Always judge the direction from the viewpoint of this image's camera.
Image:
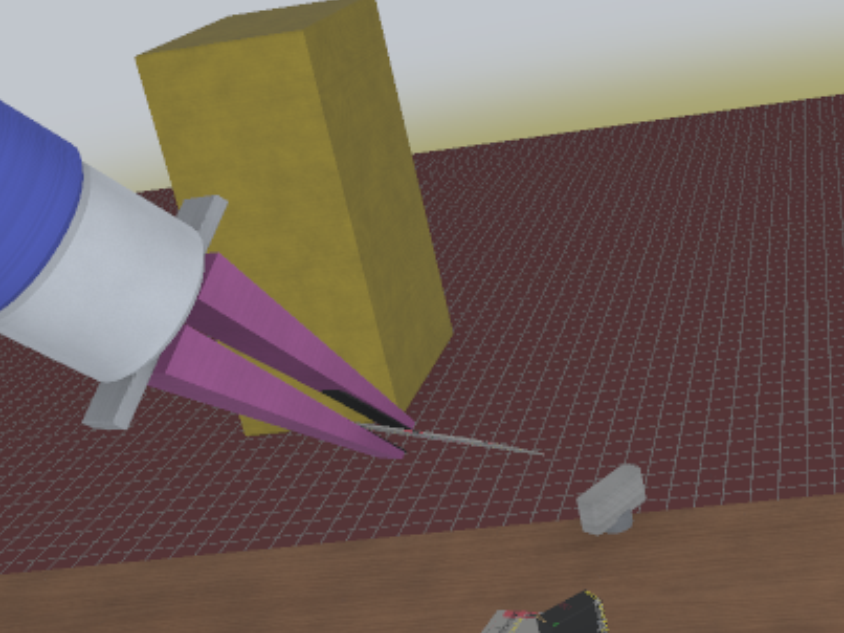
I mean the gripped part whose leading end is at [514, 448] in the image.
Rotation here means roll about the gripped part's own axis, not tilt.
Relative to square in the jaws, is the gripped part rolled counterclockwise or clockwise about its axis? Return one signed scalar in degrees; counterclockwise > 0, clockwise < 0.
15
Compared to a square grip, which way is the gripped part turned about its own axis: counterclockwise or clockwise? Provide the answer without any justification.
counterclockwise
